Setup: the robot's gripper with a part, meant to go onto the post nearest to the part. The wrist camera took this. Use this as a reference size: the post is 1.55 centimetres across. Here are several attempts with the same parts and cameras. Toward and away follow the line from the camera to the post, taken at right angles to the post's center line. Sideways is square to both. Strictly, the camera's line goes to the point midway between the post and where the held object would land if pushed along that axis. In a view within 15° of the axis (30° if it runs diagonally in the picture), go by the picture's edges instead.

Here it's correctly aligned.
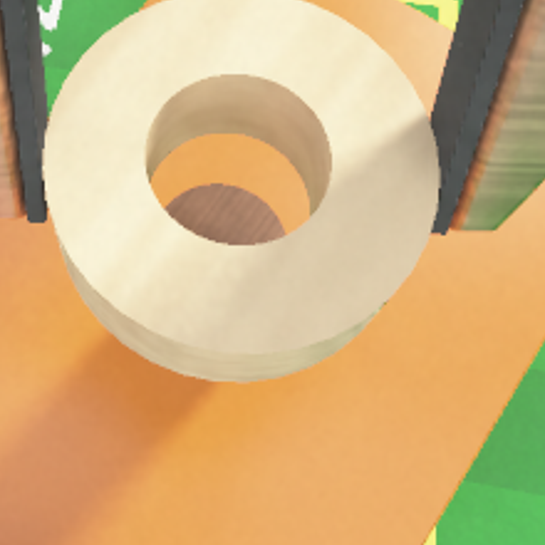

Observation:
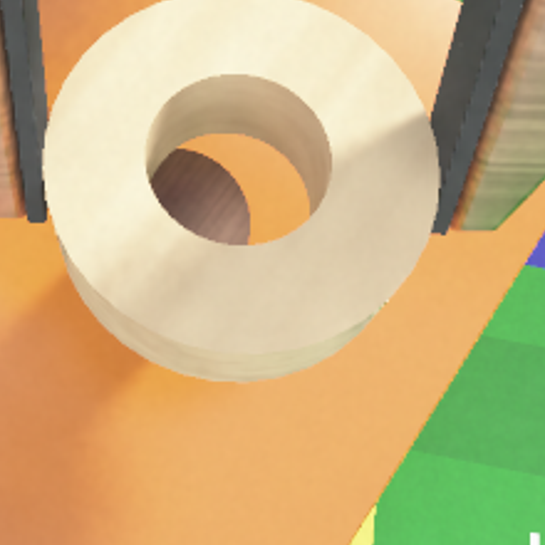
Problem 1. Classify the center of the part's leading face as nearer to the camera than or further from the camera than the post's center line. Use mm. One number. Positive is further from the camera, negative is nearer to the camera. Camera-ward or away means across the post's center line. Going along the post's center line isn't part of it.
3.3

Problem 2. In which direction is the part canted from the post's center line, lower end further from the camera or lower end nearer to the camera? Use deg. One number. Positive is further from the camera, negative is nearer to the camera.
-2

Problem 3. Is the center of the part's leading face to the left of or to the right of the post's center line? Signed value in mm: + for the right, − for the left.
3.8

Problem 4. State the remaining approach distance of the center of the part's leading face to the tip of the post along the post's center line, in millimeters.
Unclear when looking along the axis: probably 0 to 7 mm. A look from the side would settle it.

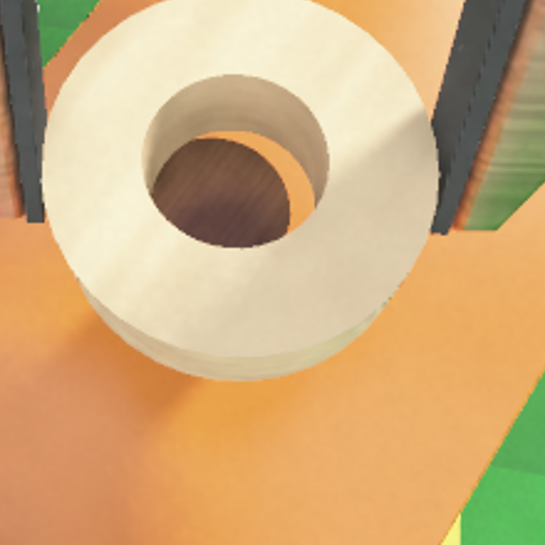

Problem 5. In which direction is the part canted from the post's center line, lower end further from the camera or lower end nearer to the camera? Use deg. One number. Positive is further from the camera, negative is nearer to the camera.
1

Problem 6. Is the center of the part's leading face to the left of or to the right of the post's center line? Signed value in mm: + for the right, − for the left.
1.8
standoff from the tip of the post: 0.7 mm

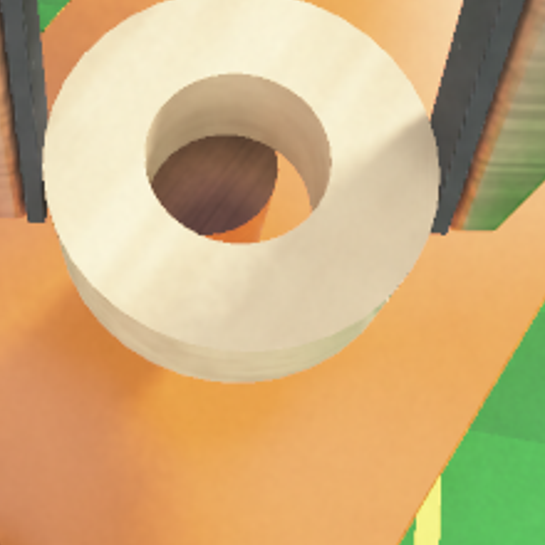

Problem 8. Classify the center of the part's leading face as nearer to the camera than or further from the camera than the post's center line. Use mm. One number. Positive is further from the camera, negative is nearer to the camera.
-4.6

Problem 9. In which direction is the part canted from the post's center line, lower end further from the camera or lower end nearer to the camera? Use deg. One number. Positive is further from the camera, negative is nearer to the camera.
-1

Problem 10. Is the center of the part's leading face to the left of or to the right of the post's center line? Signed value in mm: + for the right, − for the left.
3.2
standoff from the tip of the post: 0.3 mm

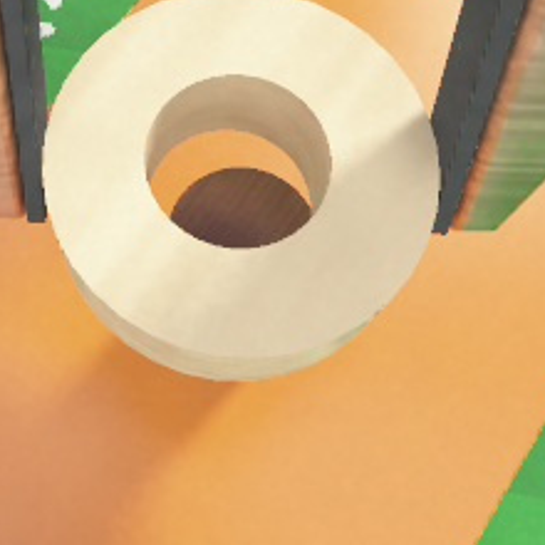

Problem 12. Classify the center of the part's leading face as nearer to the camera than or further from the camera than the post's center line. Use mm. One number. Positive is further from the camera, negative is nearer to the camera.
1.8

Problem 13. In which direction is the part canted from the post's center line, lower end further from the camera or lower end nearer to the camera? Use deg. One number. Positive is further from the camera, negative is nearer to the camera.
2

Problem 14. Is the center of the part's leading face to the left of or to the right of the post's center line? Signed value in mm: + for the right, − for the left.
-2.2
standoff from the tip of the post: 3.1 mm
